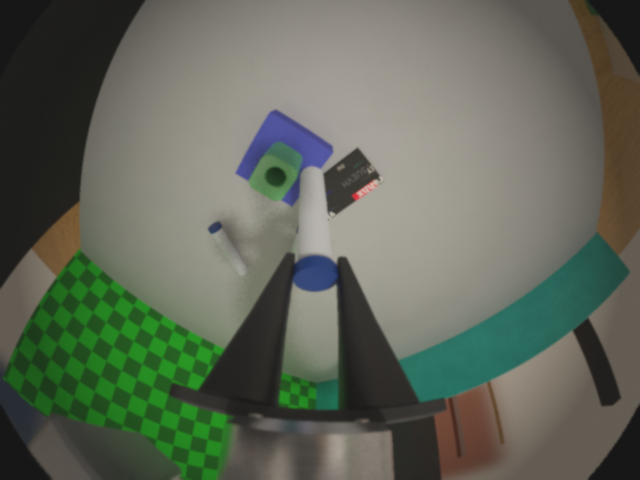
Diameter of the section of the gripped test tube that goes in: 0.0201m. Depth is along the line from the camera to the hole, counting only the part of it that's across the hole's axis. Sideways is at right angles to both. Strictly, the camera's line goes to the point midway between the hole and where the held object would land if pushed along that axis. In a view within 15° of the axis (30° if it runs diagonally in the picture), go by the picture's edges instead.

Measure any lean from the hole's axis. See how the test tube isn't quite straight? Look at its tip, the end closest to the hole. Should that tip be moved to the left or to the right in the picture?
Right
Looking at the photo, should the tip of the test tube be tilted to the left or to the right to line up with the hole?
To the right.
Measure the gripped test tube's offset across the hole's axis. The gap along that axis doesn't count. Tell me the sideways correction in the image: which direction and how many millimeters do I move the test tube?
Left, 31.8 mm
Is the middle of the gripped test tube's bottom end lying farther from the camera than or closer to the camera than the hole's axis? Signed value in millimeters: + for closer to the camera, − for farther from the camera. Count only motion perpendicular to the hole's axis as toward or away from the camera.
18.7
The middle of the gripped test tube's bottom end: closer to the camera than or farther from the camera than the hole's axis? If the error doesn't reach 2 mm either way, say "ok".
Closer
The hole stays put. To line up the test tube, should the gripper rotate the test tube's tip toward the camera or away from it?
Rotate the tip 6° away from the camera.
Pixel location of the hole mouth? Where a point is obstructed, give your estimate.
[275, 177]
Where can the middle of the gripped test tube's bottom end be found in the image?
[311, 175]
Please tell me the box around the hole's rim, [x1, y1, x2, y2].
[265, 167, 285, 186]
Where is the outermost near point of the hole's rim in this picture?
[278, 167]
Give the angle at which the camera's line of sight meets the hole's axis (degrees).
25
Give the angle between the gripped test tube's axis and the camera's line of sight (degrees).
30
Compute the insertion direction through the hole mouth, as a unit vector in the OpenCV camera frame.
[0.02, -0.62, 0.78]
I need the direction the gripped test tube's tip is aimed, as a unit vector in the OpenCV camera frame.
[-0.04, -0.72, 0.69]
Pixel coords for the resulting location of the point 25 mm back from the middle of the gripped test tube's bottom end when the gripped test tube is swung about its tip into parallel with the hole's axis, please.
[310, 187]
